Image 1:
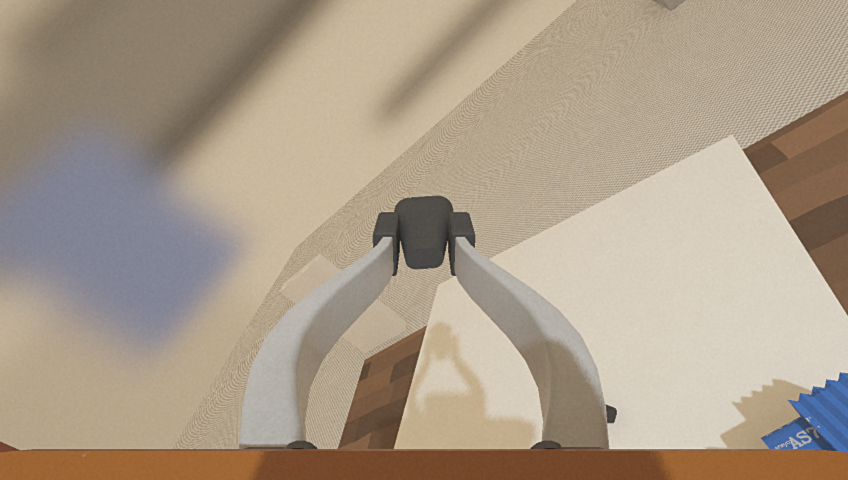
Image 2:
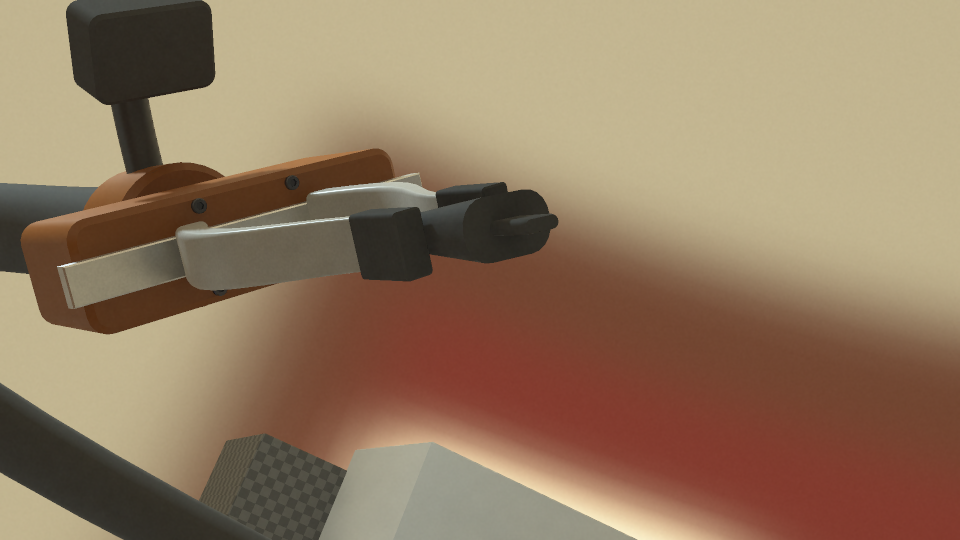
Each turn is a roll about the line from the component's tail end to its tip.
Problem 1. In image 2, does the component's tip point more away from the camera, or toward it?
Toward
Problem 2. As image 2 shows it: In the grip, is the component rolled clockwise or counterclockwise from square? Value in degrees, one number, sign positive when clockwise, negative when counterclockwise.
4
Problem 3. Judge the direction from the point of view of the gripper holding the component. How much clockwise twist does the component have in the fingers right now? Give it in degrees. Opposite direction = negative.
-4
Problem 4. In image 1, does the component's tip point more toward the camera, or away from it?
Away
